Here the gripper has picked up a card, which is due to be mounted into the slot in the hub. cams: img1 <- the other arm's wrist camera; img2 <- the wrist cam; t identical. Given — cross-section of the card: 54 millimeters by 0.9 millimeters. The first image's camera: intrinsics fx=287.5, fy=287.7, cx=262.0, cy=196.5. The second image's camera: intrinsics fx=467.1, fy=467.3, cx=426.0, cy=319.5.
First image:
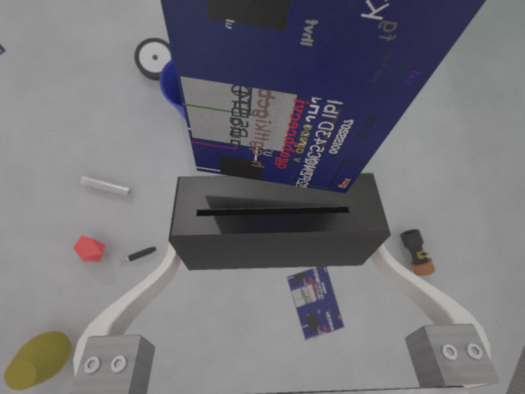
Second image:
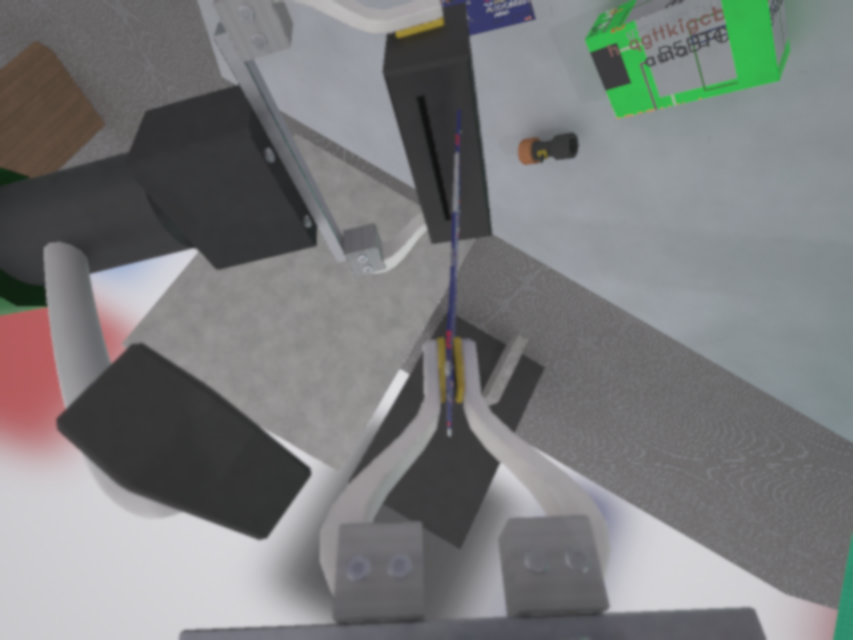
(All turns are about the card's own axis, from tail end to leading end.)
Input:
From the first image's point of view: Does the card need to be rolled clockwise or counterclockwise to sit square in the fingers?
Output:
clockwise

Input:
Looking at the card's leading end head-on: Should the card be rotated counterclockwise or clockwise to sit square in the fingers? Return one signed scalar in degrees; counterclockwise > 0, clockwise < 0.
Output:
3

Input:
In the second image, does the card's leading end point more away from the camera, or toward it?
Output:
away

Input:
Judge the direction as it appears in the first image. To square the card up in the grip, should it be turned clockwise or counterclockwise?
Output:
clockwise
